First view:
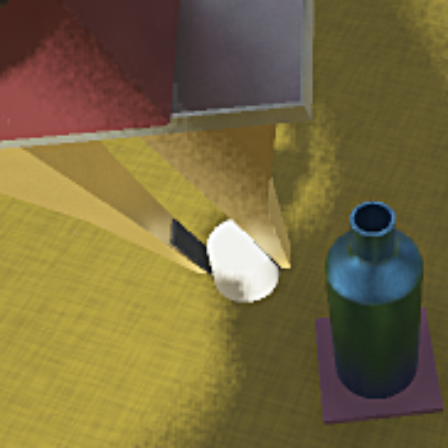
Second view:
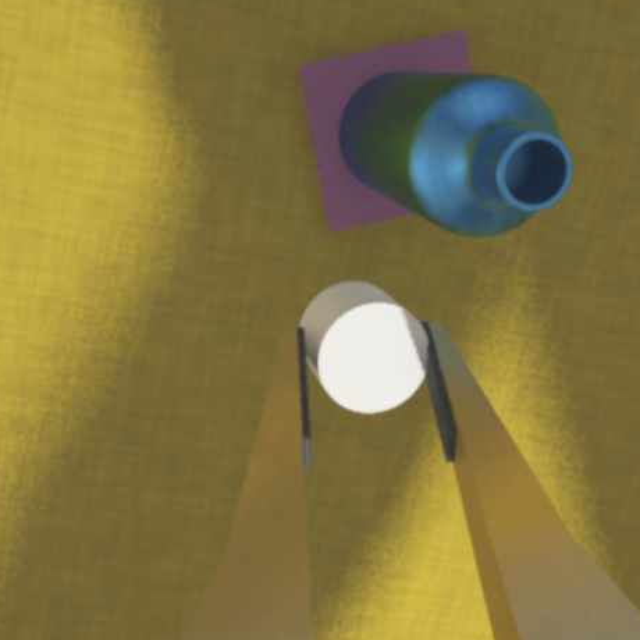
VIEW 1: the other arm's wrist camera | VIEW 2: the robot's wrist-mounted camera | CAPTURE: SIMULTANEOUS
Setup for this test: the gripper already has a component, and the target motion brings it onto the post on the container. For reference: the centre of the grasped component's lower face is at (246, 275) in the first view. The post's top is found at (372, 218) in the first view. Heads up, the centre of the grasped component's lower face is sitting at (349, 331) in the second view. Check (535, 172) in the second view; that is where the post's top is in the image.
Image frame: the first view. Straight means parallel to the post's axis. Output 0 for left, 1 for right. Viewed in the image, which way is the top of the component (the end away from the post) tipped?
1

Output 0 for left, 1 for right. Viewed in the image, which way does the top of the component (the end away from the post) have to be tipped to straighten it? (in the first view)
0

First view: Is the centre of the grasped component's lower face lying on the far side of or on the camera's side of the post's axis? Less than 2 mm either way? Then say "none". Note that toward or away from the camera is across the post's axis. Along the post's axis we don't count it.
camera's side

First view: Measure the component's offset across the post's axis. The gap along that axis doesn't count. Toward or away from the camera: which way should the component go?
Away from the camera

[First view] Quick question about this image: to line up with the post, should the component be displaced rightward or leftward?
It should be displaced rightward.

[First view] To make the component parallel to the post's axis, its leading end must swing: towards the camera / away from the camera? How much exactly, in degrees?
towards, 0.4°
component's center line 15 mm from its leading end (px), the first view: (241, 245)
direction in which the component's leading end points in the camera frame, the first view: [-0.02, 0.59, 0.80]
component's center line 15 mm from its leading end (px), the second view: (373, 357)
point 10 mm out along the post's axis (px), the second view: (560, 179)
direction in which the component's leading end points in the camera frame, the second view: [-0.19, -0.27, 0.94]
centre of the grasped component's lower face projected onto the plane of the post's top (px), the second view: (345, 326)
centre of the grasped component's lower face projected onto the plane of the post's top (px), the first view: (248, 282)

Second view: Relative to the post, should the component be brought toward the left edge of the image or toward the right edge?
It should be brought toward the right edge.

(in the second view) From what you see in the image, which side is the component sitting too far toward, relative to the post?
The left

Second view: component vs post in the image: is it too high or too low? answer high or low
low
